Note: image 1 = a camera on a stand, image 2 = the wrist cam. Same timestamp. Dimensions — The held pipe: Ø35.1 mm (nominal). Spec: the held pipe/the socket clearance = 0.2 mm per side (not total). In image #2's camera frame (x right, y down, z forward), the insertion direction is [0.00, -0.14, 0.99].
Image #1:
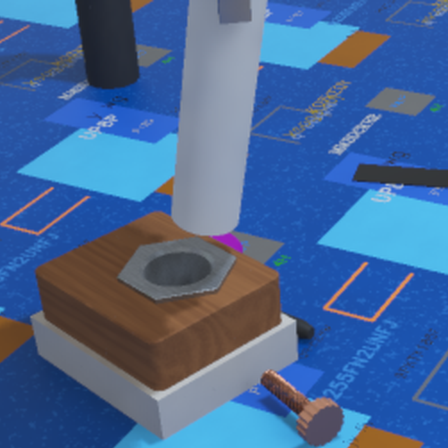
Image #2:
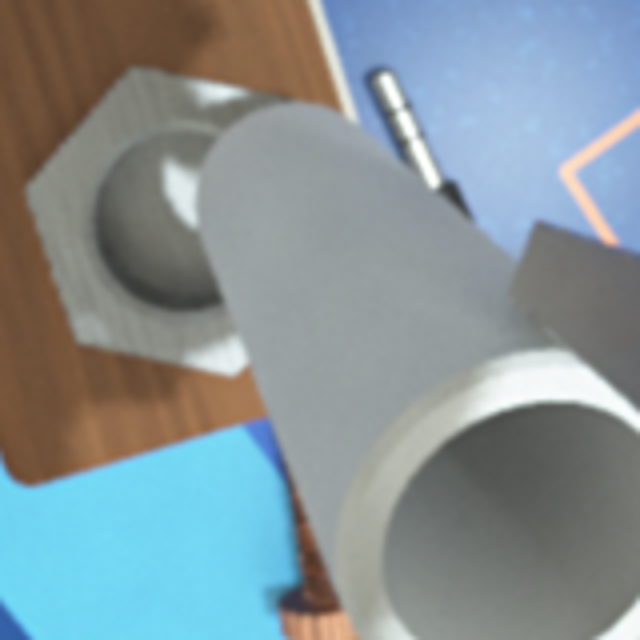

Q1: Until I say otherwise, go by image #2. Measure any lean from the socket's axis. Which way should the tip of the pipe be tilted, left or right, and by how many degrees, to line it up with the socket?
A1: Right, 7.7 degrees
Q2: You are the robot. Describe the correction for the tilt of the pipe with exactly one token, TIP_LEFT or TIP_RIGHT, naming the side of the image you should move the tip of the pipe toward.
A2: TIP_RIGHT
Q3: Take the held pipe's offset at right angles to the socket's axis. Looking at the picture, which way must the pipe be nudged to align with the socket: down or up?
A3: Down
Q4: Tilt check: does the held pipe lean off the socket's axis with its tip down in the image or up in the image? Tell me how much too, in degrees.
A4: Up, 8.2°
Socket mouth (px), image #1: (177, 266)
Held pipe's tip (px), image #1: (205, 216)
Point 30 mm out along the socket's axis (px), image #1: (170, 215)
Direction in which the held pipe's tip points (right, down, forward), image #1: [-0.14, 0.72, 0.68]
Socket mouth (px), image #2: (183, 223)
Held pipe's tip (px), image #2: (293, 201)
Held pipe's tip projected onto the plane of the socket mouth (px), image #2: (290, 191)
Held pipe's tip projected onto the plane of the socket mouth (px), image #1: (208, 250)
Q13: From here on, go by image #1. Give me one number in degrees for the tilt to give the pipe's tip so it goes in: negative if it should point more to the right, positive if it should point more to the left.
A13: -10.0°
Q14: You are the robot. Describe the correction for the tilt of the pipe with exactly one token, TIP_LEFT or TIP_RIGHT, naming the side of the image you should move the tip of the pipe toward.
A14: TIP_RIGHT
